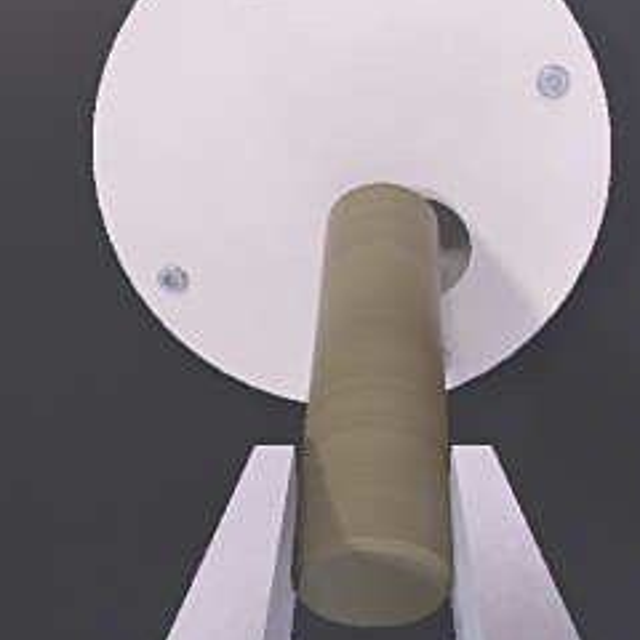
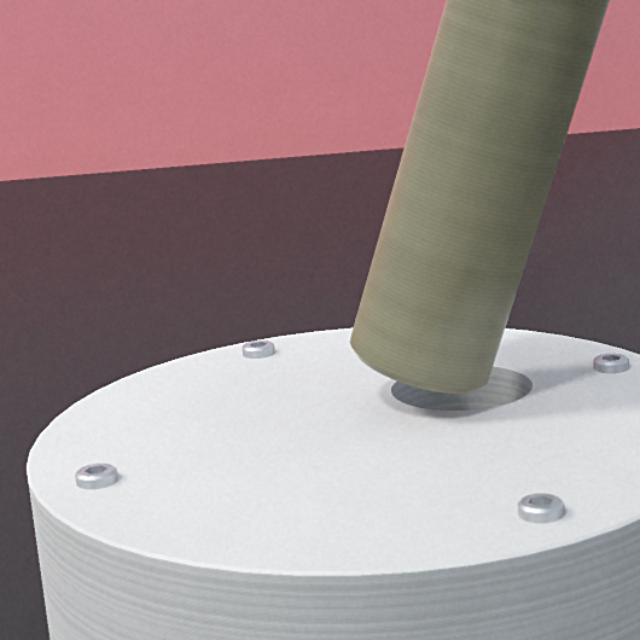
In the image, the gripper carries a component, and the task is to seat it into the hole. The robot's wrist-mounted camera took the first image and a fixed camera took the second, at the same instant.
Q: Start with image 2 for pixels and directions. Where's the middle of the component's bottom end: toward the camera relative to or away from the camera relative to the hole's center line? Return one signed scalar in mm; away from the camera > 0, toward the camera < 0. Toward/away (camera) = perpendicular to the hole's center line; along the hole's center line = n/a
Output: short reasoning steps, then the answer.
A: Image 2: tip at [417, 366], hole at [461, 386]
Image 1: tip at [382, 226], hole at [416, 250]
Let g be the gap along the axis, d the offset away from image 2's camera, and s the offset to the right in image 2
s ≈ -6.2 mm
In image 2 it looks 3.0 mm out along the axis: 0.95 g + 0.32 d + 0.01 s = 3.0
In image 1 it looks -5.6 mm across the axis (right is positive): 0.98 d - 0.2 s = -5.6
Solving: g = 5.6 mm, d = -7.0 mm
=> -7.0
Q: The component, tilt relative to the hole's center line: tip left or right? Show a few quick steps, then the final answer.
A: Tip at [417, 366]
30 mm back along its center line: [479, 160]
If it were straight, that would be at [406, 151]
The difference has a component of 72.5 px right
At about 7.55 px/mm, that's 72.5 / 7.55 = 9.6 mm
Its rear end leans asin(9.6 / 30) = 19° that way, so its tip points left
=> Left
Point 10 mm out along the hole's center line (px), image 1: [419, 269]
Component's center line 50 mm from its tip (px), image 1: [375, 443]
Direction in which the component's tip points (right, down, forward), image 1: [0.02, -0.72, 0.69]
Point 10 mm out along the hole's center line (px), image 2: [458, 320]
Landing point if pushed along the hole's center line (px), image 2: [419, 404]
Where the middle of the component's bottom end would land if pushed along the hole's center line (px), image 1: [381, 217]
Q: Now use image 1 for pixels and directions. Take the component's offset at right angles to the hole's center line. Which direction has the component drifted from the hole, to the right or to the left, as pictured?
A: It has drifted to the left.
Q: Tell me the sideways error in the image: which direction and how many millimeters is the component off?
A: Left, 6.0 mm
